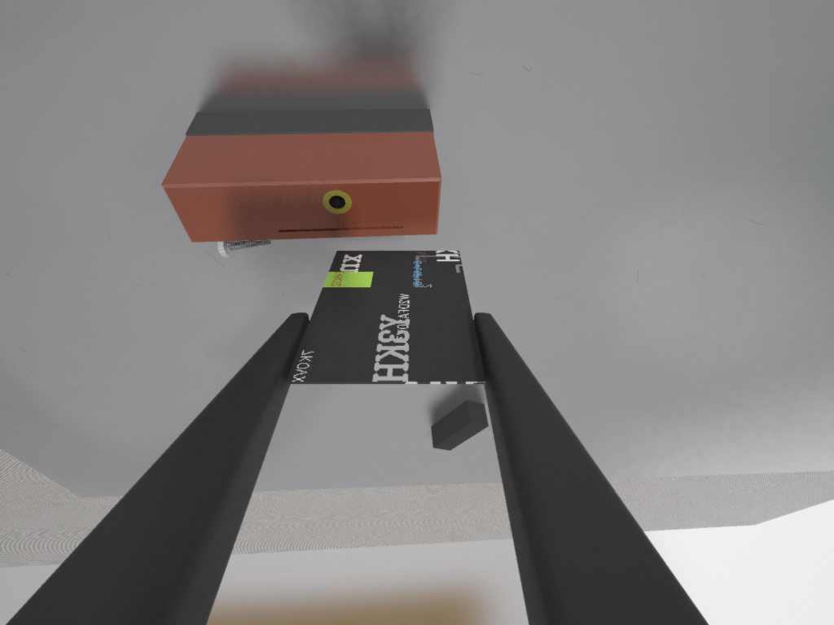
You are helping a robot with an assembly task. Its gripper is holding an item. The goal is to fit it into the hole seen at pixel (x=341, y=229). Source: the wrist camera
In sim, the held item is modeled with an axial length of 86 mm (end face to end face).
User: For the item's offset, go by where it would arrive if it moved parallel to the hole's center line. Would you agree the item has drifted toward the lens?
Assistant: No
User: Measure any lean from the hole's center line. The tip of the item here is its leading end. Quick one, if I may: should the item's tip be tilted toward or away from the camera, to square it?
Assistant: Toward
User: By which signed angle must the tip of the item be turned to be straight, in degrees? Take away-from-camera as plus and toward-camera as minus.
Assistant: -18°
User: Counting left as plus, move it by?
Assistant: 24.8 mm
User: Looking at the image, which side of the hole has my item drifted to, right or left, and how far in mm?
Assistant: Right, 24.8 mm
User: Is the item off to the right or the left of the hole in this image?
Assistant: The right
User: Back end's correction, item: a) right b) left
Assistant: a
